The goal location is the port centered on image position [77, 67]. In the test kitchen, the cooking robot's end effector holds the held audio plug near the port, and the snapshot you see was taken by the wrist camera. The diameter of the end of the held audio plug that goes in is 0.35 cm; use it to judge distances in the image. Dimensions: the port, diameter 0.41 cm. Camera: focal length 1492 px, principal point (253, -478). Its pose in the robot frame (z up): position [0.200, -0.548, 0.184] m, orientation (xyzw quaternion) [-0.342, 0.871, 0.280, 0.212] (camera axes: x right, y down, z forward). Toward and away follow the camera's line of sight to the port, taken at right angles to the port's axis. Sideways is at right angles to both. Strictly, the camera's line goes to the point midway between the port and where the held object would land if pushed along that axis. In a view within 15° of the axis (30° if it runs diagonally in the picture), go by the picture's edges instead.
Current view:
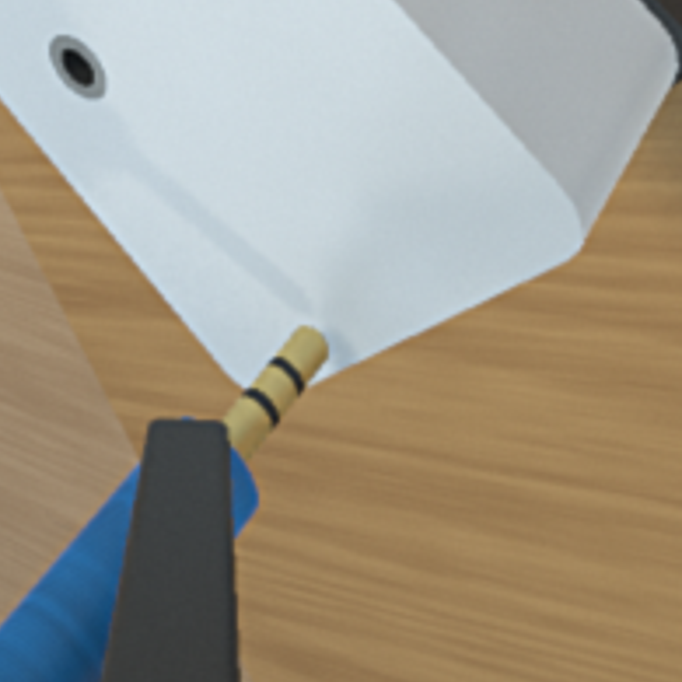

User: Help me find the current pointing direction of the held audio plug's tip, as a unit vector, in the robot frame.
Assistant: [-0.05, -0.01, -1.00]

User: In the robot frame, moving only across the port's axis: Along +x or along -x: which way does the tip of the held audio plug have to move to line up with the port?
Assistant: +x
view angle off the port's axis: 58.4°
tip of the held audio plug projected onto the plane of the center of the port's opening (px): (326, 323)

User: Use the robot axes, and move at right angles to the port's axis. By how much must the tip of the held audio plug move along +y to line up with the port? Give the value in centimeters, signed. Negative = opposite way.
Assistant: +0.40
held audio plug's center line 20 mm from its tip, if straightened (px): (174, 540)

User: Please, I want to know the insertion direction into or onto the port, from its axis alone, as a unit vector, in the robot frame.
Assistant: [0.00, 0.00, -1.00]
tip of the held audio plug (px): (316, 338)
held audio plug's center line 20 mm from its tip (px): (164, 528)

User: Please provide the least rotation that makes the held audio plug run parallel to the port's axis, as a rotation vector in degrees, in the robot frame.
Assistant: [1, -3, 0]
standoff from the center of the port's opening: 0.17 cm

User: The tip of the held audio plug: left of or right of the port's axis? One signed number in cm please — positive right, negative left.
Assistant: +3.04
